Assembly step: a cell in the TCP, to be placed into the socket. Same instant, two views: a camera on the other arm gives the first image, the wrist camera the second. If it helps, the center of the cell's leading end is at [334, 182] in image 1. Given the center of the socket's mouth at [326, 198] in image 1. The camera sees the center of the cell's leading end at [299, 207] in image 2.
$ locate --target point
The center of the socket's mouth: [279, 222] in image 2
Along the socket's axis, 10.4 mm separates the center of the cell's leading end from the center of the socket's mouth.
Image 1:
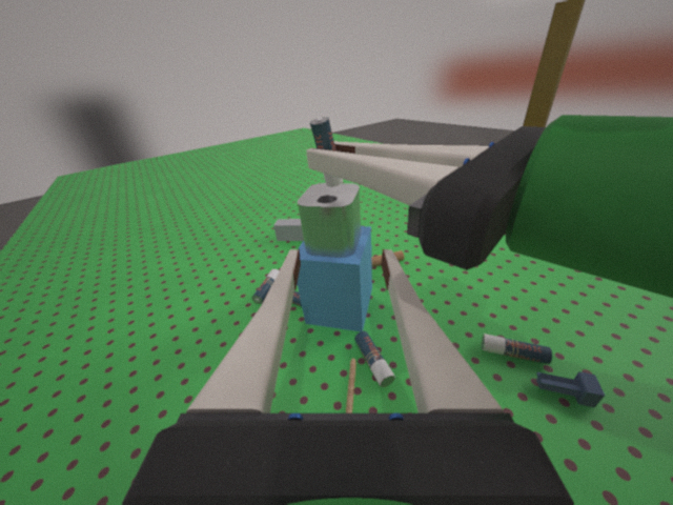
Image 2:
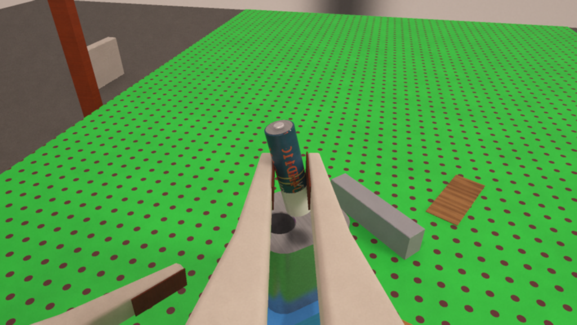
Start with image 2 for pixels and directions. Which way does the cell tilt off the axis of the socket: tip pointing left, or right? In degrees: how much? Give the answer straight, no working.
12 degrees right
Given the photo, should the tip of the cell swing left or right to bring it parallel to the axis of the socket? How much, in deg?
12 degrees left
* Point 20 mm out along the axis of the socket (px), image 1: [324, 175]
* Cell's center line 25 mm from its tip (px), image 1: [327, 154]
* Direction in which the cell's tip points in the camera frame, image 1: [0.21, 0.71, 0.67]
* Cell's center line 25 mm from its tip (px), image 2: [289, 170]
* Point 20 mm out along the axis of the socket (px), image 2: [279, 193]
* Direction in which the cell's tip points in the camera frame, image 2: [0.21, 0.82, 0.54]
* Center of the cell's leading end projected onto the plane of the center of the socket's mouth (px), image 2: [299, 222]
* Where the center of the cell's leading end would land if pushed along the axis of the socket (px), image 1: [335, 194]
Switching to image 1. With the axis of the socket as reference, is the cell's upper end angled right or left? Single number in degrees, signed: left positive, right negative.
8
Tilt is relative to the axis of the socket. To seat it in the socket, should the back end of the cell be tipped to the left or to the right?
right
